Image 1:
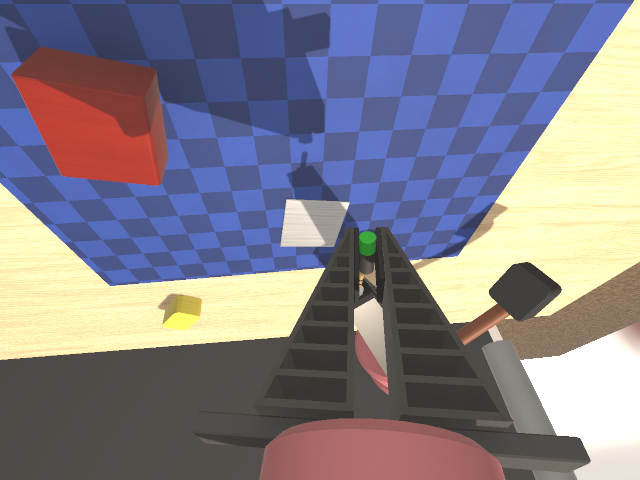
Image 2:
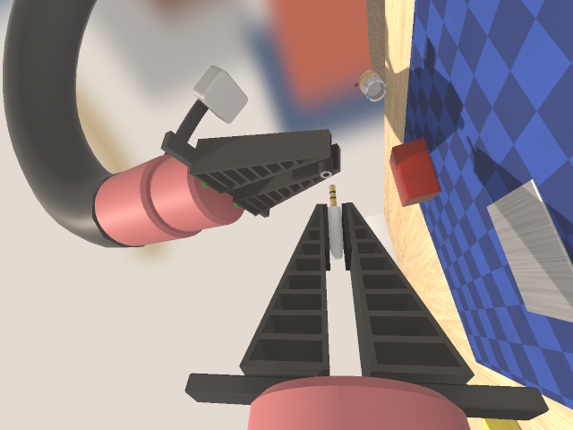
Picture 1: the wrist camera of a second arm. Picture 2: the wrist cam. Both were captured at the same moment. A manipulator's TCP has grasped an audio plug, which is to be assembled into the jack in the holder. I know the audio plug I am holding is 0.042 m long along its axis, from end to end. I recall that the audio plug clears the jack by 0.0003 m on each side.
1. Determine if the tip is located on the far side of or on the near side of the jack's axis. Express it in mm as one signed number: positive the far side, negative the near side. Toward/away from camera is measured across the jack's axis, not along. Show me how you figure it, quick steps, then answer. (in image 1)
Image 1: tip at [361, 272], jack at [366, 268]
Image 2: tip at [332, 185], jack at [326, 174]
Let g be the gap along the axis, d the offset away from image 1's camera, and s the offset to the right in image 1
s ≈ -2.3 mm
In image 1 it looks 2.5 mm out along the axis: 0.62 g - 0.78 d - 0.01 s = 2.5
In image 2 it looks 3.0 mm across the axis (right is positive): 0.91 d - 0.42 s = 3.0
Solving: g = 6.8 mm, d = 2.2 mm
Answer: 2.2
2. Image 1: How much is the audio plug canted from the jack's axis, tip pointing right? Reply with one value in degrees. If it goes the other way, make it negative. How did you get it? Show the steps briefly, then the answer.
Tip at [361, 272]
10 mm back along its center line: [358, 284]
If it were straight, that would be at [361, 283]
The difference has a component of 2.9 px left
At about 1.76 px/mm, that's 2.9 / 1.76 = 1.6 mm
Its tail end leans asin(1.6 / 10) = 9° that way, so its tip points right
Answer: 9
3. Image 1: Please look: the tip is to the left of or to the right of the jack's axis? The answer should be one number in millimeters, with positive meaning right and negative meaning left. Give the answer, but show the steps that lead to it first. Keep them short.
Tip at [361, 272], jack at [366, 268]
Gap along the axis ≈ 6.7 mm
Pushed straight in, it lands at [361, 265]
Its miss has a component of 4.4 px left
Scale that way ≈ 1.9 px/mm
Offset = 4.4 / 1.9 = 2.3 mm
Answer: -2.3
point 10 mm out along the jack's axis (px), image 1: [365, 280]
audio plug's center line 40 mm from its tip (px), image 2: [337, 254]
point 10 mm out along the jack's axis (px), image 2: [327, 189]
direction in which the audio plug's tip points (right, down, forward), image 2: [-0.02, -0.96, 0.29]
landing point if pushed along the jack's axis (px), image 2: [331, 175]
